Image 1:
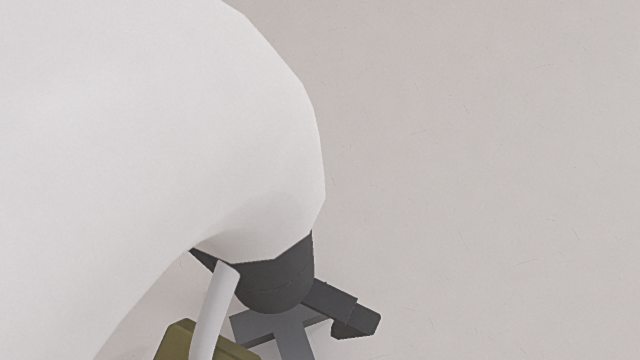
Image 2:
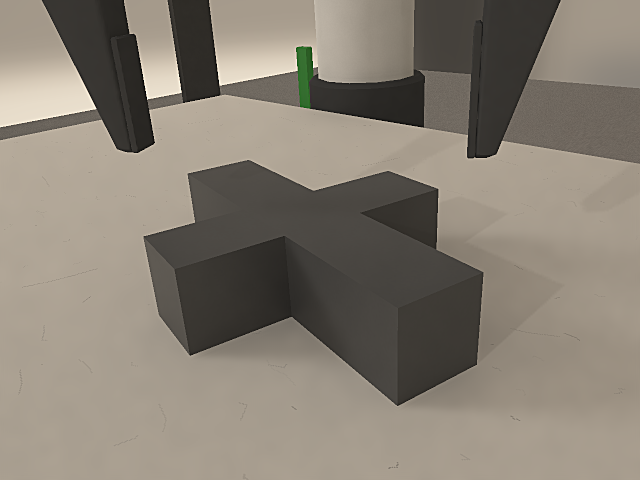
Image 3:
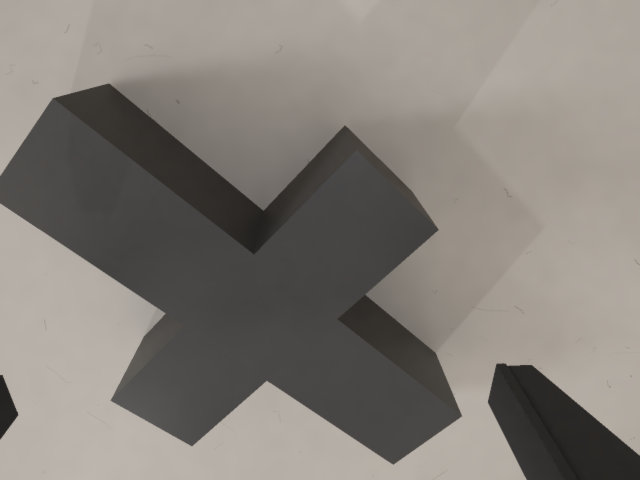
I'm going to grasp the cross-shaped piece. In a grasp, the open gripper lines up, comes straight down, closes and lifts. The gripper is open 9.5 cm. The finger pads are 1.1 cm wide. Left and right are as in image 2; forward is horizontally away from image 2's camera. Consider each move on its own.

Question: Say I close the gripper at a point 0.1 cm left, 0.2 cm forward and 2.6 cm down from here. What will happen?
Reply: It's held firmly, and lifts cleanly.

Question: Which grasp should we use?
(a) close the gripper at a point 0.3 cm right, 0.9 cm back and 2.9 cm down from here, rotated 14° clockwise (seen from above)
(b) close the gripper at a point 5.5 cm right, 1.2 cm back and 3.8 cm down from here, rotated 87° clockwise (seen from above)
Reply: (a)

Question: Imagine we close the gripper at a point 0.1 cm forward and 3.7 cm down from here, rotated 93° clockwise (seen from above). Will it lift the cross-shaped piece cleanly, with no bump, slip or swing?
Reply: Yes

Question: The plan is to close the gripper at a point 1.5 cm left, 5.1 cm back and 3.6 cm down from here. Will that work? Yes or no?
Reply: No

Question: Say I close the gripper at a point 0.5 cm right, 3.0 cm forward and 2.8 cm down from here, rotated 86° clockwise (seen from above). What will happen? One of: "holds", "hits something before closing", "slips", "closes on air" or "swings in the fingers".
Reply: hits something before closing

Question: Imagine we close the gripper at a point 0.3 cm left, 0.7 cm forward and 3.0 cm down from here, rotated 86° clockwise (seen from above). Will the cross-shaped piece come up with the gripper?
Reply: Yes

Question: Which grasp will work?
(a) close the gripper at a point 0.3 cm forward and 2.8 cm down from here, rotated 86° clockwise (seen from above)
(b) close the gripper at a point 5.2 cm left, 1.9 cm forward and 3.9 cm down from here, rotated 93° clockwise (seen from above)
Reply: (a)

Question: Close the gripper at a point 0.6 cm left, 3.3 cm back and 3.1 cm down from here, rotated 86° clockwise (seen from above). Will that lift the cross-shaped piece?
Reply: No

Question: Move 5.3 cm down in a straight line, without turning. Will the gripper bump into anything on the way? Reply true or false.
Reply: true

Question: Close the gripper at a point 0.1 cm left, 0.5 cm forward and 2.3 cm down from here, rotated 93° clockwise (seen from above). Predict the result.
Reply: It's held firmly, and lifts cleanly.
